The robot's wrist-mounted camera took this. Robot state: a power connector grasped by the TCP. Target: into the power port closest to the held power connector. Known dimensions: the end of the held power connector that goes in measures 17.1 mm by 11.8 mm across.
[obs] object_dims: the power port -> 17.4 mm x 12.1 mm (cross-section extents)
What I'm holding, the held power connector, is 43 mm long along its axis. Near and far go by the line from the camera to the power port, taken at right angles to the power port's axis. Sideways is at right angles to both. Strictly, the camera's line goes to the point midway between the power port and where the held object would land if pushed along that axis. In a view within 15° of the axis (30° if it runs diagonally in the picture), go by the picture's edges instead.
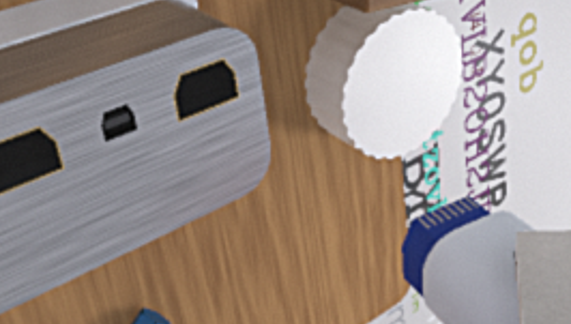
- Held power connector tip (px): (441, 233)
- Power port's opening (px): (205, 88)
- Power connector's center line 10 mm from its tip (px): (474, 263)
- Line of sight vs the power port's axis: 35°
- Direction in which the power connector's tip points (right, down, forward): [-0.53, -0.34, 0.78]
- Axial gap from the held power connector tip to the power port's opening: 90.0 mm
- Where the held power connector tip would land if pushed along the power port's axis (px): (200, 77)
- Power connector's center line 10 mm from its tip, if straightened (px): (481, 259)
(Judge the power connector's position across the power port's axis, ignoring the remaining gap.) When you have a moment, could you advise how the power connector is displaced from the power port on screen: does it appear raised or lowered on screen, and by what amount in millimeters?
Raised, 1.6 mm
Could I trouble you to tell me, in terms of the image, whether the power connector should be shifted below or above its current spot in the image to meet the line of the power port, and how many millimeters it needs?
Below, 1.6 mm
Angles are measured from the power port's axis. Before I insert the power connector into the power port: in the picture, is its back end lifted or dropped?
Dropped
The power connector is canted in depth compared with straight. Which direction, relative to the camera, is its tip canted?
Away from the camera
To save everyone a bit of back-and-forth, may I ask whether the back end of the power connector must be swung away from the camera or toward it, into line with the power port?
Away
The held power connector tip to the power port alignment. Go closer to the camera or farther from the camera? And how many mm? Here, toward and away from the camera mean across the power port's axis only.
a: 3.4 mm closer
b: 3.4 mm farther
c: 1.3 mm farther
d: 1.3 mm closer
b
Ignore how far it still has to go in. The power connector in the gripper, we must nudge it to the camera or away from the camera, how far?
Away from the camera, 3.4 mm.
